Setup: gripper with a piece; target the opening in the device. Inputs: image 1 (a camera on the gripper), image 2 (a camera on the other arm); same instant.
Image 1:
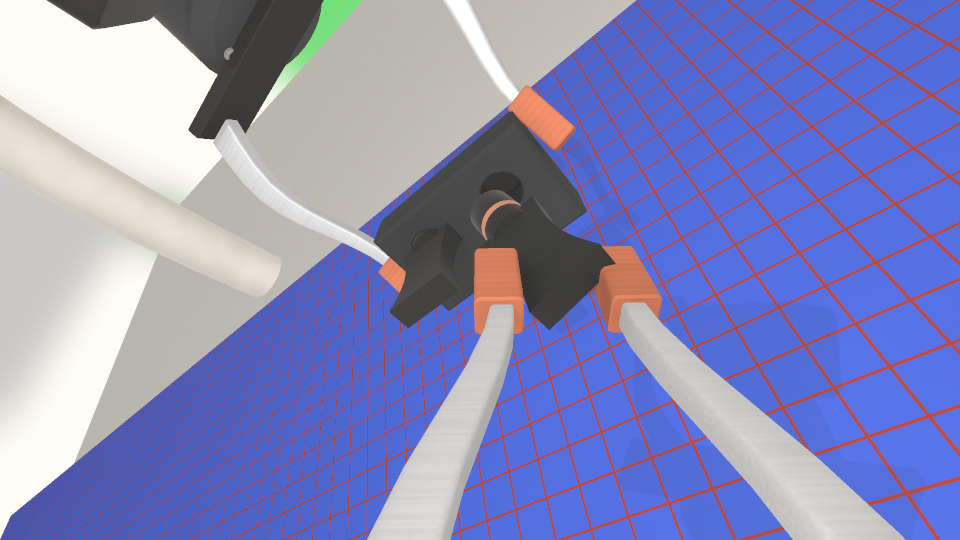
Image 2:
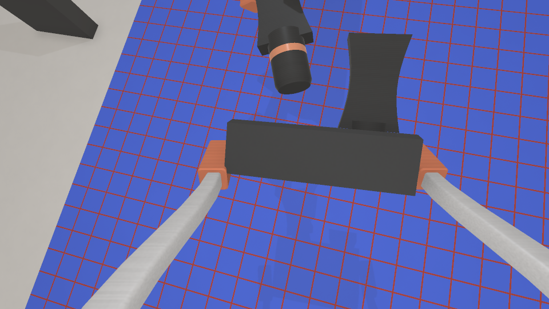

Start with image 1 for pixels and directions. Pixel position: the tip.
(490, 210)

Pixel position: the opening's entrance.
(501, 193)

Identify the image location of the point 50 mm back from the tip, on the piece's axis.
(572, 286)

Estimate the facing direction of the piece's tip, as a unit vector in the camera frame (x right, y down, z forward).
[-0.34, -0.44, 0.83]

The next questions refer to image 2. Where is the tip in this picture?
(294, 88)

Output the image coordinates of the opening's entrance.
(283, 123)

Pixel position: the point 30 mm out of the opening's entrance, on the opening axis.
(290, 43)

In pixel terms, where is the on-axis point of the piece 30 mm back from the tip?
(280, 14)

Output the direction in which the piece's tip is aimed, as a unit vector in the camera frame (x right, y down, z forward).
[0.17, 0.98, -0.12]

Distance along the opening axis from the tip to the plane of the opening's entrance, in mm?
13.2 mm

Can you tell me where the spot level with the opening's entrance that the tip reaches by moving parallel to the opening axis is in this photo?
(291, 123)

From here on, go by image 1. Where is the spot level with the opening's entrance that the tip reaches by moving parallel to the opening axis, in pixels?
(489, 193)

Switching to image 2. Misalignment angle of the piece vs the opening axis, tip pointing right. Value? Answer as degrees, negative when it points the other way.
15

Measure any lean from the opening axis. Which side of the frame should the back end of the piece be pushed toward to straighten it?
Right

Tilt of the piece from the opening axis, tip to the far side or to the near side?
Near side

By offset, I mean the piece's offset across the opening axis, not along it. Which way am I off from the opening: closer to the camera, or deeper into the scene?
Closer to the camera.

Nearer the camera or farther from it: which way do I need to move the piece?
Farther from it.

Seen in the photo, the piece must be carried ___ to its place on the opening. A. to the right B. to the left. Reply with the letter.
B

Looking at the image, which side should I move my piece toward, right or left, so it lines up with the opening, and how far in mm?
Left, 2.9 mm
